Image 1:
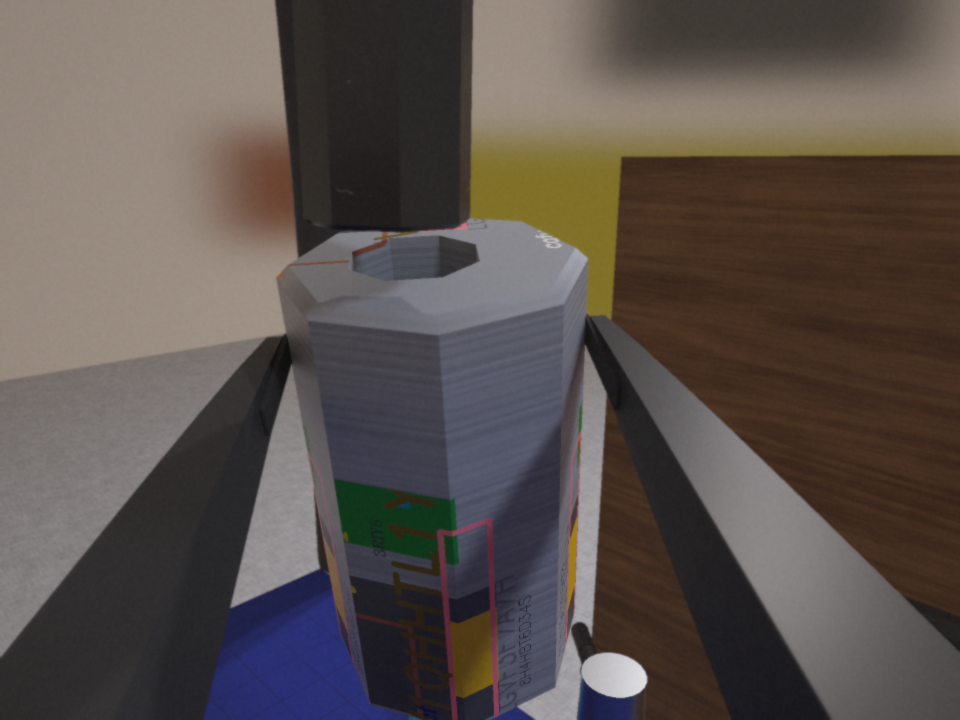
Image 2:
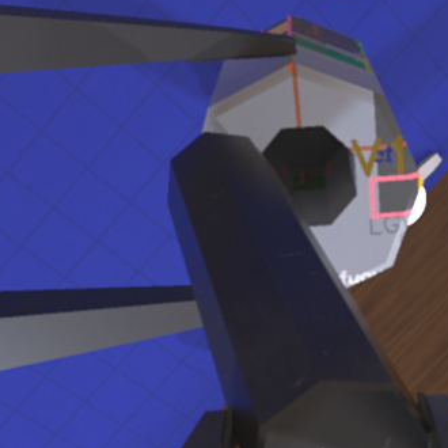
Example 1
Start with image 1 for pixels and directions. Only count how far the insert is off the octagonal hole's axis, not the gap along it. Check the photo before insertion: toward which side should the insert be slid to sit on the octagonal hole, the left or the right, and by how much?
The right, 3.5 mm

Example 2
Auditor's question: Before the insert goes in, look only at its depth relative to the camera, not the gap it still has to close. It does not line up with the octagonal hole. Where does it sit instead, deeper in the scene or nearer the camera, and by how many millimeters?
Nearer the camera, 18.3 mm

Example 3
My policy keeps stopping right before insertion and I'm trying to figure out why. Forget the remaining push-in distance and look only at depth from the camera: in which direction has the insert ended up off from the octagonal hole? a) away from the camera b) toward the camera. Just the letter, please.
b

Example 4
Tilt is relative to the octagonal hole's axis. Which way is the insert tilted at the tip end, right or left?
Left

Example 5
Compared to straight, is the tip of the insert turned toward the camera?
Yes
